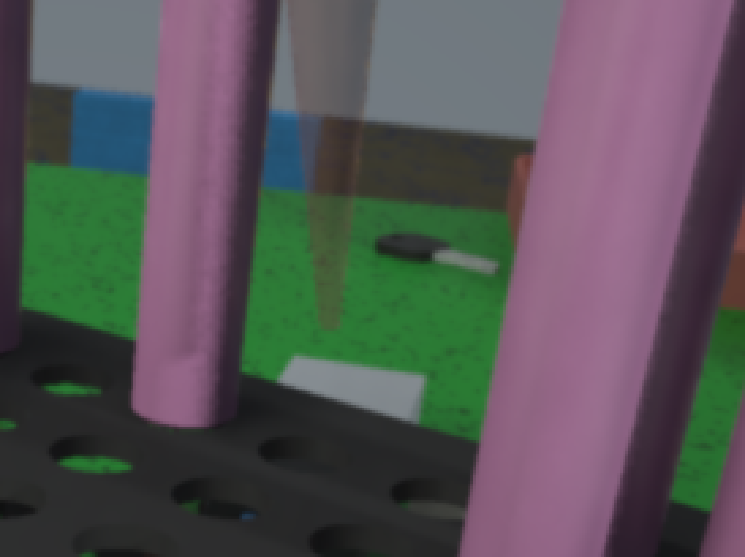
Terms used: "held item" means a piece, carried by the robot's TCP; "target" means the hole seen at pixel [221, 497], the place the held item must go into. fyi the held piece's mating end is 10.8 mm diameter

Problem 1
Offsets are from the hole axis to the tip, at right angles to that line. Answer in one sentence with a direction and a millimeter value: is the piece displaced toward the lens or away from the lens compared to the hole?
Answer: It is displaced 7 mm away from the lens.
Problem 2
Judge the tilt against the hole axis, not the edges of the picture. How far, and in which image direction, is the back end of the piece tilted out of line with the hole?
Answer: 7° to the left
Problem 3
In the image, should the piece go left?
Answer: Yes
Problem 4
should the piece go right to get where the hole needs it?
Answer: no
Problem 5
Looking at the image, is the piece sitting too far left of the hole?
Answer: No
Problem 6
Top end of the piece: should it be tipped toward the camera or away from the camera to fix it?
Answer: away
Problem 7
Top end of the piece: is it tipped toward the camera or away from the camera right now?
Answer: toward
